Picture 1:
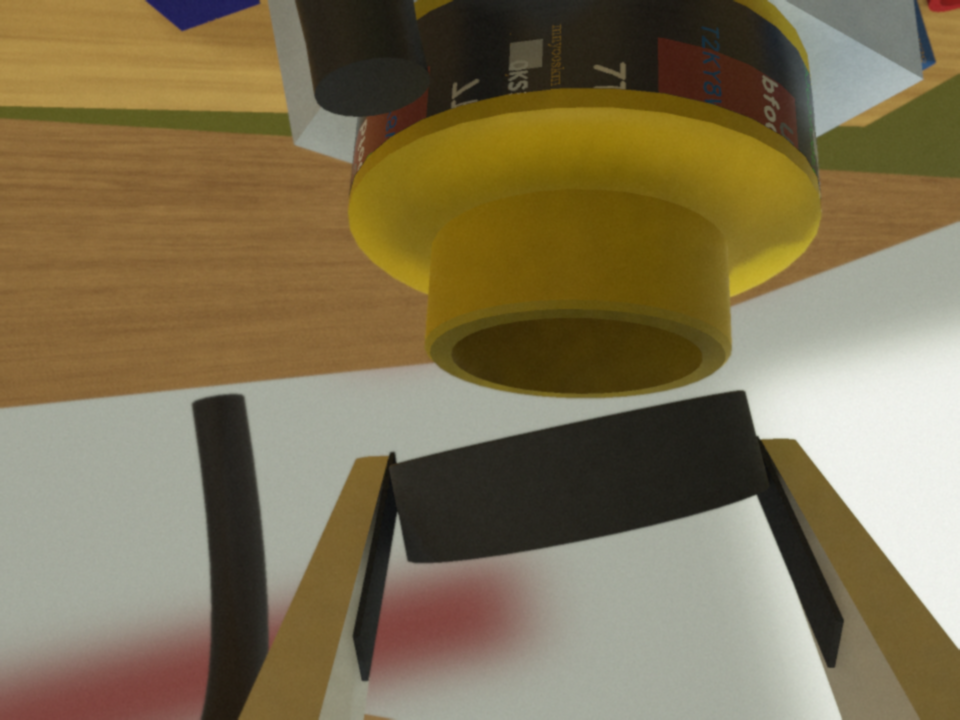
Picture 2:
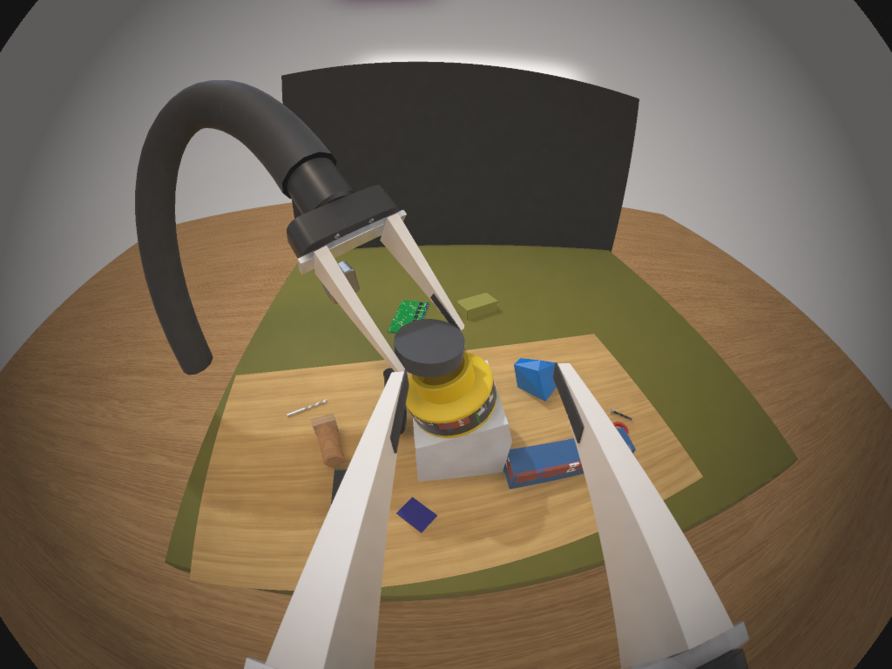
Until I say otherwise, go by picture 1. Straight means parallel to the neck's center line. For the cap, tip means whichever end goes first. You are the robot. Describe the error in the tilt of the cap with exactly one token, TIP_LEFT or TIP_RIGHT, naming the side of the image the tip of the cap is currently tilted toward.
TIP_LEFT

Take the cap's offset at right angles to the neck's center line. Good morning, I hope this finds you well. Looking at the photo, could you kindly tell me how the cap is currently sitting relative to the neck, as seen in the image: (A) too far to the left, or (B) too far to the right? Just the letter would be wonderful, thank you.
A

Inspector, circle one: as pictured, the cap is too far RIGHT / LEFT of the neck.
Left

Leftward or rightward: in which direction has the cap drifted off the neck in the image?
Leftward

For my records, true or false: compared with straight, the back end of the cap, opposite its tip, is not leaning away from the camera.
False

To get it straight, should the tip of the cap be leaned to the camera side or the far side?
Lean it 12° to the far side.

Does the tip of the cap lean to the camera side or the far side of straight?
It leans to the camera side, by 12°.

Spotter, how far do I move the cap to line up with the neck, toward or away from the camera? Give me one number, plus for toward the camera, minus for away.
-6.5 mm

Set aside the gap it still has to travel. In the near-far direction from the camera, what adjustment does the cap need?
Move it farther from the camera.

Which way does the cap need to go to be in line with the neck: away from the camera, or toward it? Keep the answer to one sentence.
It needs to go away from the camera.
